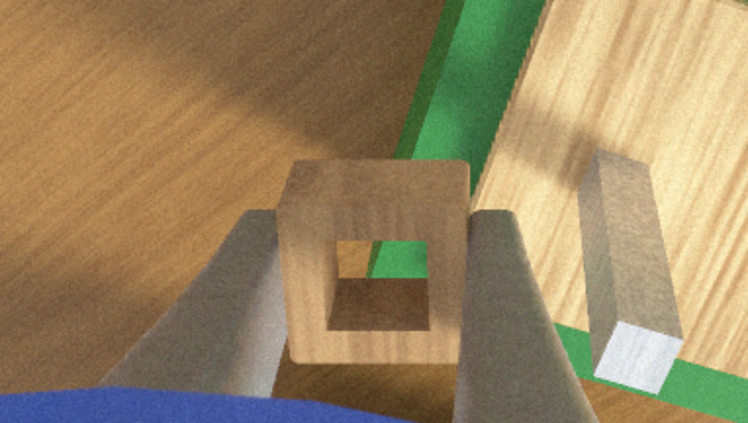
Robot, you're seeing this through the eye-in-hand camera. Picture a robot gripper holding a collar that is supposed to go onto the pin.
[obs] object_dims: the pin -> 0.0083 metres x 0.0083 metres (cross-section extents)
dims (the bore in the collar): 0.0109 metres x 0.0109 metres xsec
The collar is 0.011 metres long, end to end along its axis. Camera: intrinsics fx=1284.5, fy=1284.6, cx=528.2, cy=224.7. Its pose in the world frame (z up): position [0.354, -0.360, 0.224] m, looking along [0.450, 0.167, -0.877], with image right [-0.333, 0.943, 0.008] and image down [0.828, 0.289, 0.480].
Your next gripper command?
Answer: Turn the collar 19° clockwise, as seen from its rear end. Shift the collar 29 mm right and 18 mm away from the camera. Then guide it straight on.
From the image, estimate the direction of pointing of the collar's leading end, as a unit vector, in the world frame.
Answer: [0.00, 0.00, -1.00]
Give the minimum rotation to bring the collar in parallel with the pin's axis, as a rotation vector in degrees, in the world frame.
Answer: [0, 0, 0]
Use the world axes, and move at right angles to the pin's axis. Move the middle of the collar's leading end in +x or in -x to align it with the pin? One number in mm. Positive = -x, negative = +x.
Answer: -7
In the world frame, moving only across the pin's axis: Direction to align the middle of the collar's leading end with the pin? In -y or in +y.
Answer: +y
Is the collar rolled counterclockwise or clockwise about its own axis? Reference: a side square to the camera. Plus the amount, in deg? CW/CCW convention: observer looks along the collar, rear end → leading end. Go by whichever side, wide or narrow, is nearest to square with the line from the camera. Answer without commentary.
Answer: Counterclockwise, 12°
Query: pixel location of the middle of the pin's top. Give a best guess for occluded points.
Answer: [638, 358]
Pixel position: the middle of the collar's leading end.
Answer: [385, 236]
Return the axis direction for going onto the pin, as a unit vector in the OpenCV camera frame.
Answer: [-0.01, -0.48, 0.88]
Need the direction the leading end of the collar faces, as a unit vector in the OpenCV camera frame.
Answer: [-0.01, -0.48, 0.88]
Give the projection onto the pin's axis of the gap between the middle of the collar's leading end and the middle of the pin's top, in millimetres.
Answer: 2 mm
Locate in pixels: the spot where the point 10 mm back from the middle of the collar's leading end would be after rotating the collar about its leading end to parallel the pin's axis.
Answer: [376, 283]
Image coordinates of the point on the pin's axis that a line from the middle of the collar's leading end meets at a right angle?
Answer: [639, 367]
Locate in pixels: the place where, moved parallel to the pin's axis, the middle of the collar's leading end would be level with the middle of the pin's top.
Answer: [386, 228]
